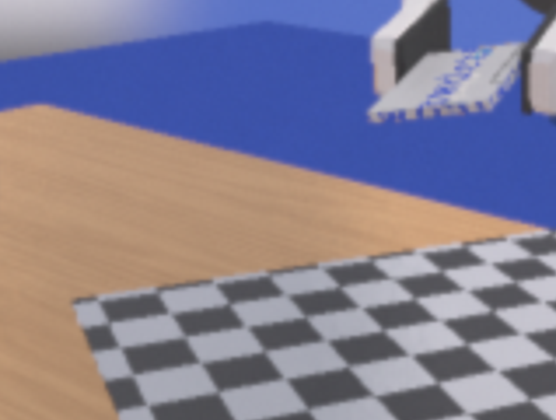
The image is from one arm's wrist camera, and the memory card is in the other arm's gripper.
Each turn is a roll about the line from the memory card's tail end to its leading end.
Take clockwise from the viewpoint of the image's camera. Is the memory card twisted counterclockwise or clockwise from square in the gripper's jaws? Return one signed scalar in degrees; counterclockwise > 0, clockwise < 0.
12
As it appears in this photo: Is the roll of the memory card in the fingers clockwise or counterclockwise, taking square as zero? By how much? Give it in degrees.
Counterclockwise, 12°
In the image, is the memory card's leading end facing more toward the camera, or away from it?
Toward
